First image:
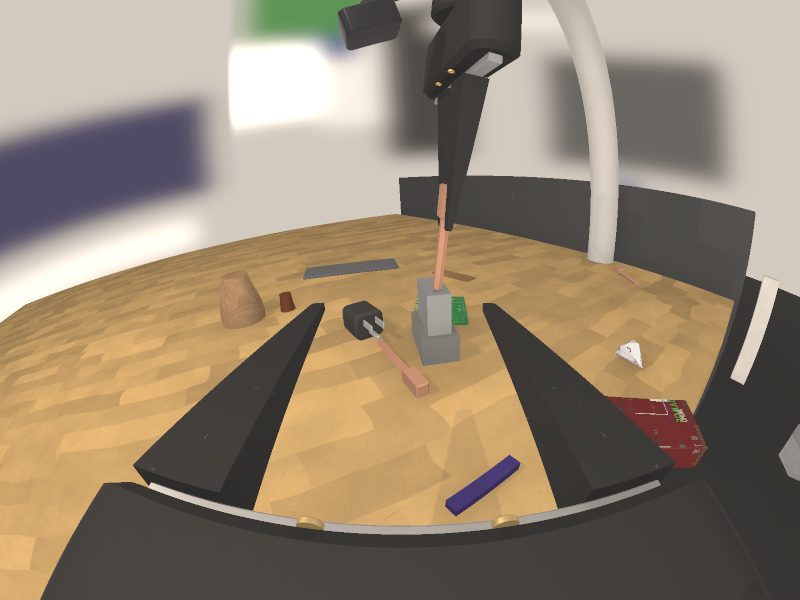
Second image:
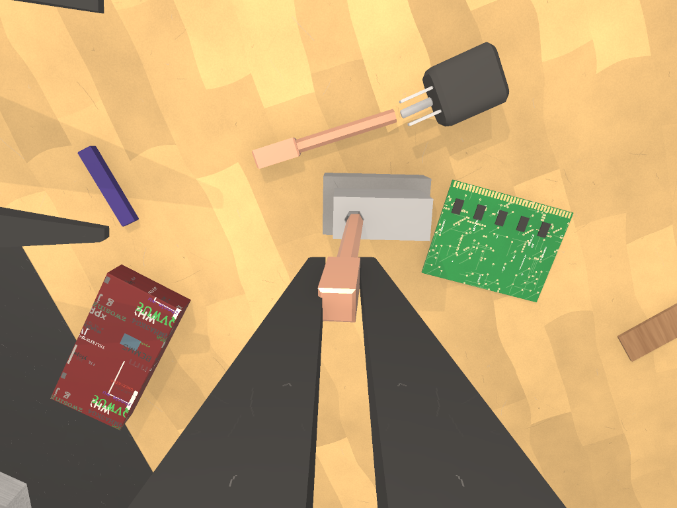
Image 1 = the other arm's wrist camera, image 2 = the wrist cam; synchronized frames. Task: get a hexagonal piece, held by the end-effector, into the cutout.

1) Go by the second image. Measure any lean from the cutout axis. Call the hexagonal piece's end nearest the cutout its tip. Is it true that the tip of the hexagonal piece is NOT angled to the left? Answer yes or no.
yes

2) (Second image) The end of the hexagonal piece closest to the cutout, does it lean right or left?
It leans right.

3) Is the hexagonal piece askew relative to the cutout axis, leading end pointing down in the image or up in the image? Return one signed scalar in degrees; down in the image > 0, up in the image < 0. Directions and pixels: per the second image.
-6

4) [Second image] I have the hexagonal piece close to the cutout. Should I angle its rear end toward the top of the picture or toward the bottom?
Top

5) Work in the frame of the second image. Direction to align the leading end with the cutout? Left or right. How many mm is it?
0 mm

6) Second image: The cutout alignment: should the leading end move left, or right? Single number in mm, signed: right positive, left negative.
0
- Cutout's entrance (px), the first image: x=437, y=290
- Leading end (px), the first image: x=437, y=287
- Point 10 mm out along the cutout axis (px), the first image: x=437, y=279
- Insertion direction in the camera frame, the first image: [0.06, 0.92, 0.38]
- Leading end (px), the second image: x=355, y=220
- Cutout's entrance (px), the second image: x=354, y=219
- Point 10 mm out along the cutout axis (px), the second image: x=355, y=224
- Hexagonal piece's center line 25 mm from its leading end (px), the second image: x=351, y=238
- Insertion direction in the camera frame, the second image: [0.00, -0.26, 0.96]
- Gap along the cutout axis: 2 mm
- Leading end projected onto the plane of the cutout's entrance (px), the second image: x=354, y=219
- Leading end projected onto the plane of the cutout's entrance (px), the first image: x=437, y=290
